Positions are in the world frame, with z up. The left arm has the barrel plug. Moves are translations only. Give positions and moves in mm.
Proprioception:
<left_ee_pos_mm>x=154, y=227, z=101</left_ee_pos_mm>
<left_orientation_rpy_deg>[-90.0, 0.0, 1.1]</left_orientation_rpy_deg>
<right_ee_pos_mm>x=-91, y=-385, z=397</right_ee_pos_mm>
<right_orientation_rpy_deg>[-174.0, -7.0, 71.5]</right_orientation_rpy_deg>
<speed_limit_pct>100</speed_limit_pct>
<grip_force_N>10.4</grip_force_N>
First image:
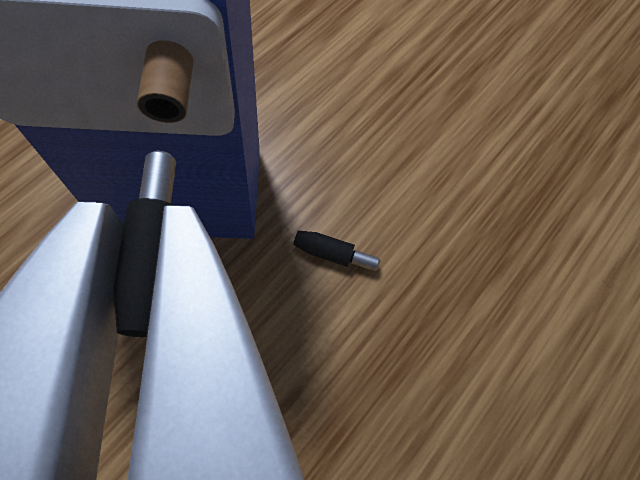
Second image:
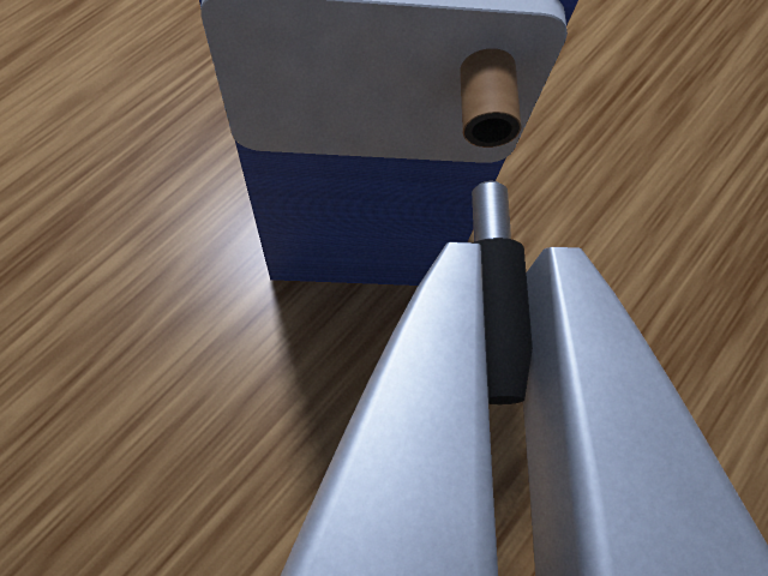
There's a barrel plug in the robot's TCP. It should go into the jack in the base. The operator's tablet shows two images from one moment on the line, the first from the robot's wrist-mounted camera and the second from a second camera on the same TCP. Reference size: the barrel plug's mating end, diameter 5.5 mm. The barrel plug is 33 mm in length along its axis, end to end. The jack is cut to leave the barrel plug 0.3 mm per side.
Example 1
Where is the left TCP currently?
x=154, y=227, z=101
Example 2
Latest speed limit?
100%
